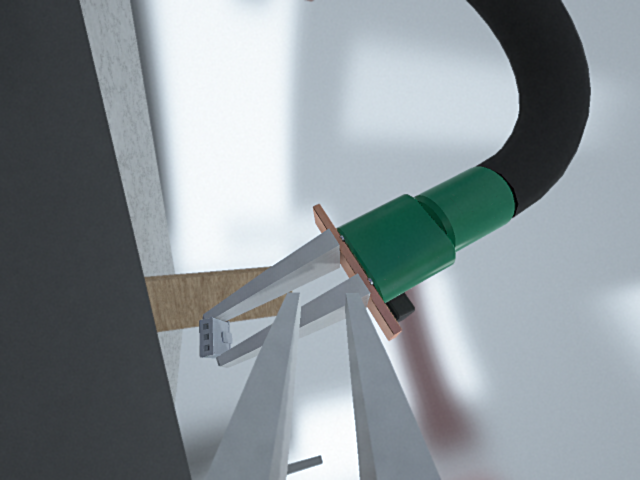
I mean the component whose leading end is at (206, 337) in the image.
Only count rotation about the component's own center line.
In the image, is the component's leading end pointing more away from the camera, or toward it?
toward

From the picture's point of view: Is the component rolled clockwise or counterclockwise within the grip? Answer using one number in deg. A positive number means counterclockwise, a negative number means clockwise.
-18
